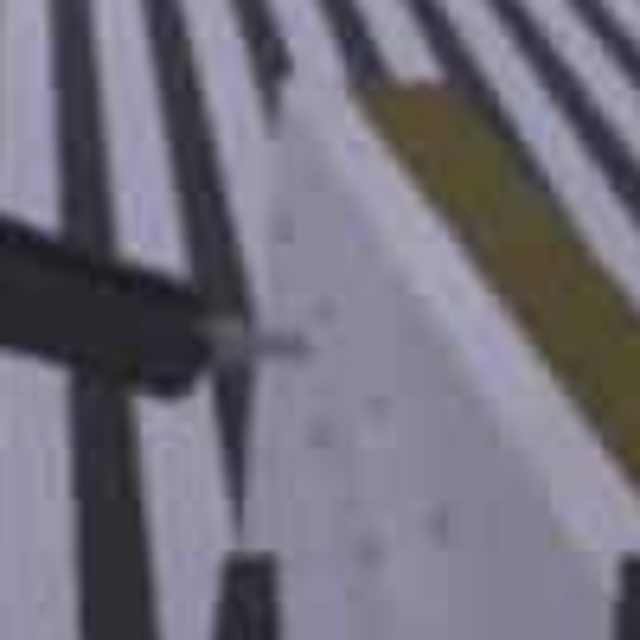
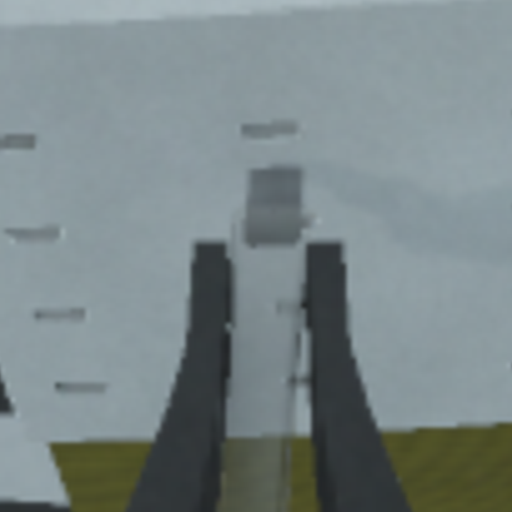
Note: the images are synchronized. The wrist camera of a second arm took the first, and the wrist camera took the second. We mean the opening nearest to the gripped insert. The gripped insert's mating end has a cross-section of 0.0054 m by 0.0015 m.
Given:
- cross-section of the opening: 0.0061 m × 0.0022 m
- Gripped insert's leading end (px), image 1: (306, 348)
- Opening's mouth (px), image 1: (326, 316)
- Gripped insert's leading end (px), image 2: (277, 172)
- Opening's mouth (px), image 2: (273, 132)
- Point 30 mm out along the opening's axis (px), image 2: (270, 391)
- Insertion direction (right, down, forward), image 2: [0.01, -0.62, 0.78]
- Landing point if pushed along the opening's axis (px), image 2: (277, 157)
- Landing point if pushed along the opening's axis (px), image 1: (324, 348)
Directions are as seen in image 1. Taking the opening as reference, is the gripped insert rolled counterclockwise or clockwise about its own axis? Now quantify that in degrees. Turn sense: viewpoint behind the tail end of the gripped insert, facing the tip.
Unclear from this view: somewhere between 22 deg clockwise and 6 deg counterclockwise. I'd look again from closer, or from another side.
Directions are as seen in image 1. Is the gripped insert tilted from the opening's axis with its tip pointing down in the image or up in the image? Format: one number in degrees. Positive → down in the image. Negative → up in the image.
4
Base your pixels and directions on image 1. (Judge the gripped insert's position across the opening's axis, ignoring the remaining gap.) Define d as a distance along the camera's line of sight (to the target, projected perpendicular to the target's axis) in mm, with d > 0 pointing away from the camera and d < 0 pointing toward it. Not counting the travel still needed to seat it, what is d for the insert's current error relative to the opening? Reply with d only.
1.4
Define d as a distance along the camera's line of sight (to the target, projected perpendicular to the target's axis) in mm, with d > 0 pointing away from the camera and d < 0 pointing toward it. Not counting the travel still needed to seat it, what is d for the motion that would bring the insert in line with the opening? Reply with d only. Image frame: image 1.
-1.4
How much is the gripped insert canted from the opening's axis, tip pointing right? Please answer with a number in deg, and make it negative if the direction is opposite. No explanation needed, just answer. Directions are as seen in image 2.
3
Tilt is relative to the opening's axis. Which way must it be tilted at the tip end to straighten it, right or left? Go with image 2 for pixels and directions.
left
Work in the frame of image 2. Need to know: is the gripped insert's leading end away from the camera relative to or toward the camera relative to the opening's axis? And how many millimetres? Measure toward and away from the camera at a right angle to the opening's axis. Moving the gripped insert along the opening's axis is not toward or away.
Away, 3.7 mm
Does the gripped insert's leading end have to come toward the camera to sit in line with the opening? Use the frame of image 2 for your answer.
Yes
